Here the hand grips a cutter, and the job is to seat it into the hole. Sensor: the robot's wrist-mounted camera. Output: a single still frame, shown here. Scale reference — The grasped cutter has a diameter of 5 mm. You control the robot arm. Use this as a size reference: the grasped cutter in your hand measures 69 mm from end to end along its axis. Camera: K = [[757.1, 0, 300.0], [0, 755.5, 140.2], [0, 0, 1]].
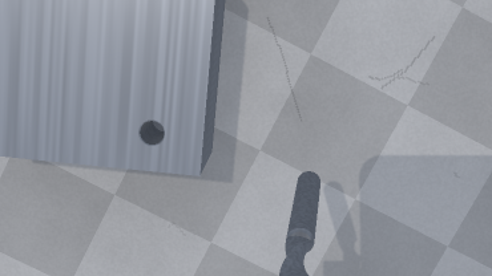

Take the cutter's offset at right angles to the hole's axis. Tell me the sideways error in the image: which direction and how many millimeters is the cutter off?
Right, 35.0 mm

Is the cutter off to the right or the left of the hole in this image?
The right

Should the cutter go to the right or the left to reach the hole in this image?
The left

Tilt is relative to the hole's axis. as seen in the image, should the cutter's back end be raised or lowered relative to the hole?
it should be raised.

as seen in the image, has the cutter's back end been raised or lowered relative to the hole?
it's been lowered.

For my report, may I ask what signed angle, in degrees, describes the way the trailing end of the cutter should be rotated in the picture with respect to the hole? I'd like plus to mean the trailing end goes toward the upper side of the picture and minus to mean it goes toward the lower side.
+6°

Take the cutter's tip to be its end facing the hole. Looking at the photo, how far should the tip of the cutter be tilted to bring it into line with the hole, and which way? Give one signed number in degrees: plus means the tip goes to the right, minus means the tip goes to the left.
-5°

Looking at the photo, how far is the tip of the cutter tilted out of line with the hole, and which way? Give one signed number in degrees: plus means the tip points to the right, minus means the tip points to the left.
5°

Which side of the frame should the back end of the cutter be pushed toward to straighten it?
Right

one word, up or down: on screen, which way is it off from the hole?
down

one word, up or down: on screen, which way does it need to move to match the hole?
up
